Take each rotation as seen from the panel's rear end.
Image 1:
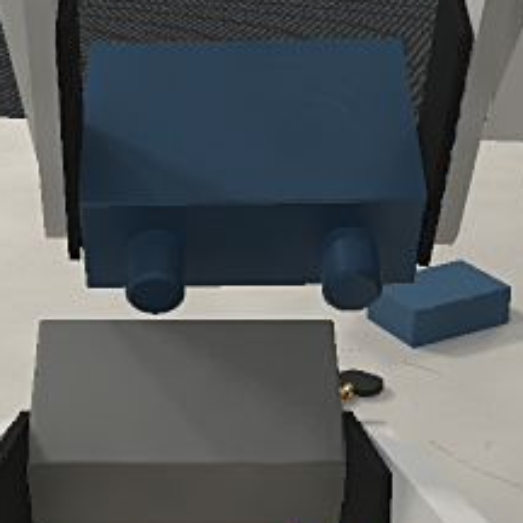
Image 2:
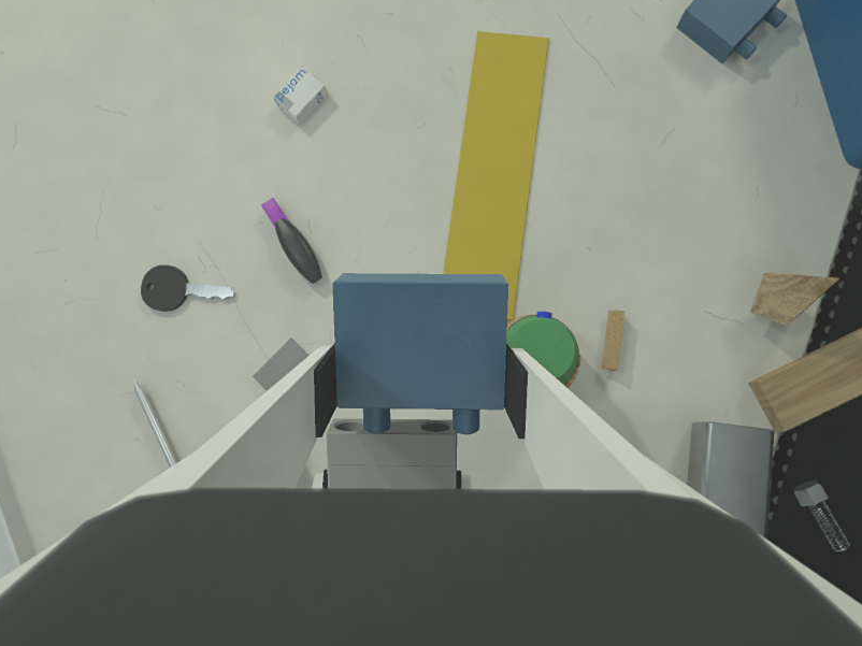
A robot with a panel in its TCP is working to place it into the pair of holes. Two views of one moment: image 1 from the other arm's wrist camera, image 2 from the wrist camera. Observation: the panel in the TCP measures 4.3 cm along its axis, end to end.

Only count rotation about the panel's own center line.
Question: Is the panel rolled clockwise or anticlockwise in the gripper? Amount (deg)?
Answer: Clockwise, 2 degrees

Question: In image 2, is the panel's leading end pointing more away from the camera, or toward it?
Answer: Away

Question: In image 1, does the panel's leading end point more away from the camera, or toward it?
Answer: Toward
